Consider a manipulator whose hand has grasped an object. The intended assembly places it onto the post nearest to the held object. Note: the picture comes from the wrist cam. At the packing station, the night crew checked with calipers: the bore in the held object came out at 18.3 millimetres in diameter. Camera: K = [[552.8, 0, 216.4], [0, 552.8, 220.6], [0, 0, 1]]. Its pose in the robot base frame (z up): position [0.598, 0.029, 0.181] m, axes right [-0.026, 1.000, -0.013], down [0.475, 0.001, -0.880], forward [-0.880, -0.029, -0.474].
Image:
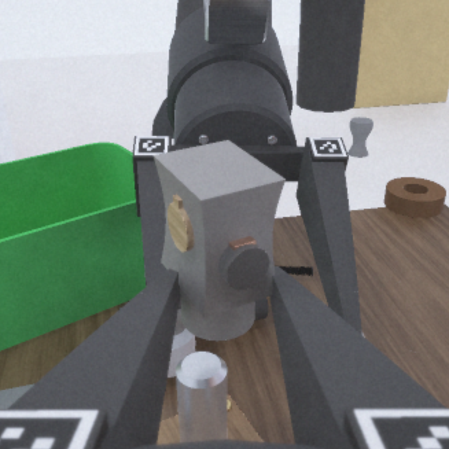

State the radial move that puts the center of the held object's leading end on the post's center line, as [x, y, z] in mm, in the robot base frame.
[3.0, -5.6, 0.0]

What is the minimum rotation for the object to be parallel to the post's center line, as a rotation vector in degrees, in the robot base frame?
[0, -2, 0]

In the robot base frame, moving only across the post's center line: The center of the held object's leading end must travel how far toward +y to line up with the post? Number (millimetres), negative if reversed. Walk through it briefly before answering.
Move to the right ≈ -5.8 mm, along [-0.05, 1.00, 0.00]
Move away from the viewer ≈ -2.7 mm, along [-1.00, -0.05, 0.00]
y: -5.8 × 1.0 + -2.7 × -0.05 = -5.7 mm
=> -5.7

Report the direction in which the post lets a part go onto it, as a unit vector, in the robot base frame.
[0.00, 0.00, -1.00]

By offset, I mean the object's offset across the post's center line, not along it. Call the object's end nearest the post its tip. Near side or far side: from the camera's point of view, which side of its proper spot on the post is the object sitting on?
Far side

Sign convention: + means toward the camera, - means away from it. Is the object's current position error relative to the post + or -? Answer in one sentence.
The error is -.

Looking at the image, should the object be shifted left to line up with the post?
Yes

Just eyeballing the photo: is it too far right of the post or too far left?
It's too far right.

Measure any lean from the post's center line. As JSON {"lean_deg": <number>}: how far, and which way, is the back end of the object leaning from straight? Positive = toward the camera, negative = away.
{"lean_deg": 2}

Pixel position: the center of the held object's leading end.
[218, 316]

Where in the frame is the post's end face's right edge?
[221, 364]

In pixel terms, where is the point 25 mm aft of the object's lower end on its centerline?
[217, 250]

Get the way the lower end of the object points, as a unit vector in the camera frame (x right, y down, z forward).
[0.01, 0.87, 0.50]

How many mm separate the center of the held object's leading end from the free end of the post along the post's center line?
17.6 mm

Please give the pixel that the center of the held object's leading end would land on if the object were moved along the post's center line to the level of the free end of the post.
[218, 358]

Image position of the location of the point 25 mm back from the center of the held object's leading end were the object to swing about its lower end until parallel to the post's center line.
[217, 248]
